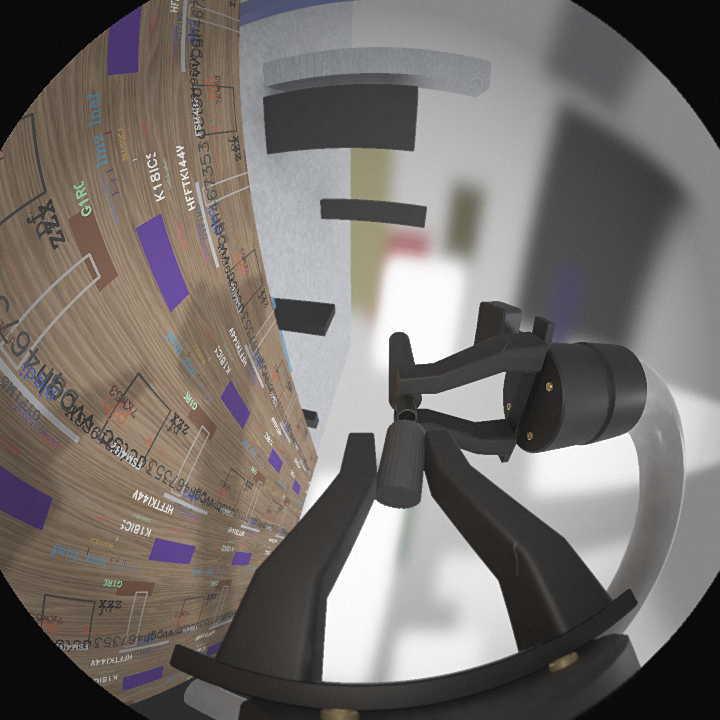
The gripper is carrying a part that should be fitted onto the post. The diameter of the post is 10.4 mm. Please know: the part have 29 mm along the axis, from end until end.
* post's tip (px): (407, 417)
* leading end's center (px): (406, 433)
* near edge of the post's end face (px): (406, 409)
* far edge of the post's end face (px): (407, 425)
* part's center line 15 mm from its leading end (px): (402, 464)
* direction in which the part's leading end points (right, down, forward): [0.23, -0.52, 0.82]
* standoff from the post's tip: 23.3 mm
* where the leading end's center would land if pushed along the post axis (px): (403, 400)
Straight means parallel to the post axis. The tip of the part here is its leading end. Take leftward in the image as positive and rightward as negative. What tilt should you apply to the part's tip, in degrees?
9°
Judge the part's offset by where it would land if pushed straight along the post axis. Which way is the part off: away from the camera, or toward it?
toward
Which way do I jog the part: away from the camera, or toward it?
away
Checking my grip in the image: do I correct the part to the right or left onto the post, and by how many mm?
Right, 0.8 mm
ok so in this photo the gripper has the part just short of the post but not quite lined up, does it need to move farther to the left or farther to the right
farther to the right
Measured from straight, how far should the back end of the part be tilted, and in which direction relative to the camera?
5°, toward the camera
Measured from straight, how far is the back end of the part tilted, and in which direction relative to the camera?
5°, away from the camera
